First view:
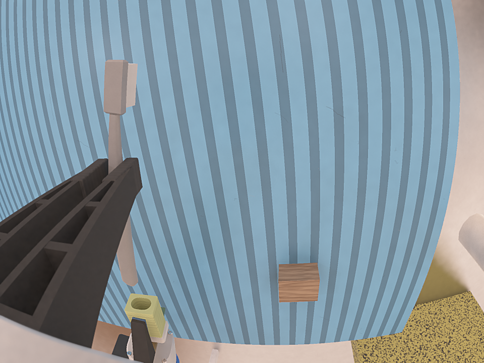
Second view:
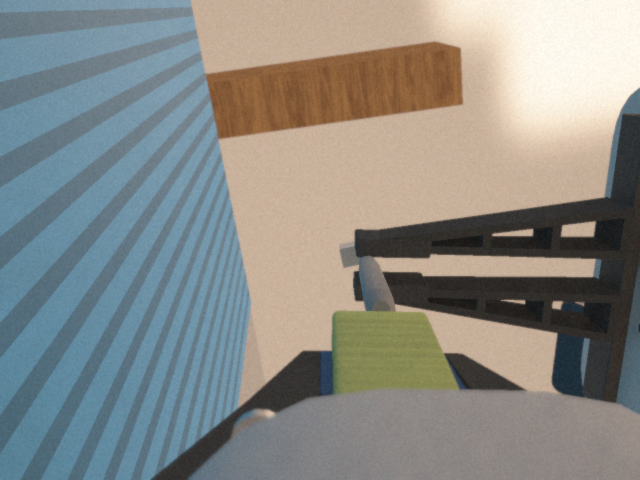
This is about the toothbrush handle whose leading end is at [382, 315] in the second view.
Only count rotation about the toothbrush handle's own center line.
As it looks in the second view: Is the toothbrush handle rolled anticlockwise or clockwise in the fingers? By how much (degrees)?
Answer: Anticlockwise, 14°
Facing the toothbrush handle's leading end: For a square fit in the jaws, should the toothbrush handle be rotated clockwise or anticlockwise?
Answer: Clockwise
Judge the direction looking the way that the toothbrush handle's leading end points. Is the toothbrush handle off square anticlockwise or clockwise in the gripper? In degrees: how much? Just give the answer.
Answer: Clockwise, 14°
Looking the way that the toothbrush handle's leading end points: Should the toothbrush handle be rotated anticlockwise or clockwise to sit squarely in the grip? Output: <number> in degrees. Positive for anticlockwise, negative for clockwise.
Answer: 14
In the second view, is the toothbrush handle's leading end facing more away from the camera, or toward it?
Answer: Toward
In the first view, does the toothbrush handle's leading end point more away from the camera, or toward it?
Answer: Away
